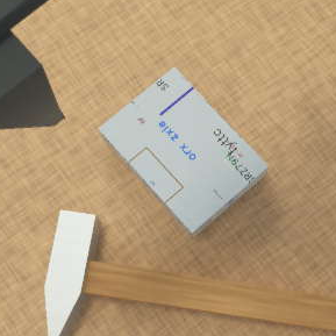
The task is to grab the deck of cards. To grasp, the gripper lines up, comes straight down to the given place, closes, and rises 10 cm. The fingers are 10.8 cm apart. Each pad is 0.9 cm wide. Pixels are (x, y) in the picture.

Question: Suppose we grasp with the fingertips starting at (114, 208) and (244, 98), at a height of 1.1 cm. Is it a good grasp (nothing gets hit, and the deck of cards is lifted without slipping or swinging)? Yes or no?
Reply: Yes
